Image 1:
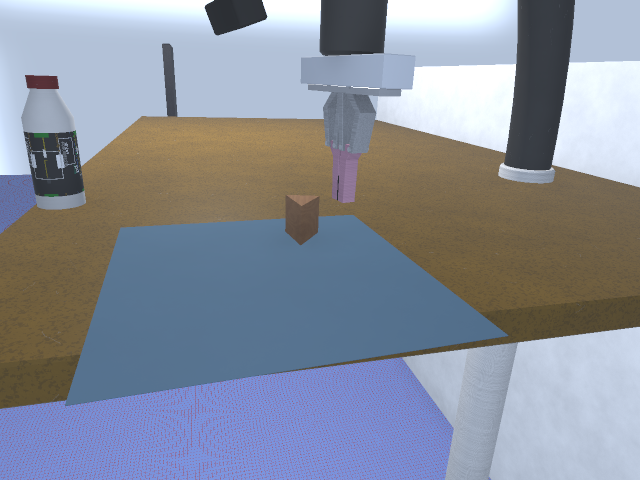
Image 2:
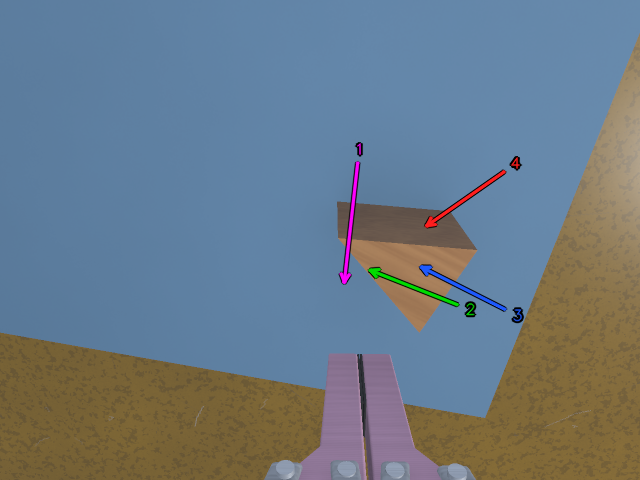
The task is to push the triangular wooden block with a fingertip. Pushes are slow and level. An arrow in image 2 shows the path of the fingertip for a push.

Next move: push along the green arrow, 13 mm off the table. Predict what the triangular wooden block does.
It slides, and turns clockwise by about 65° (seen from above).
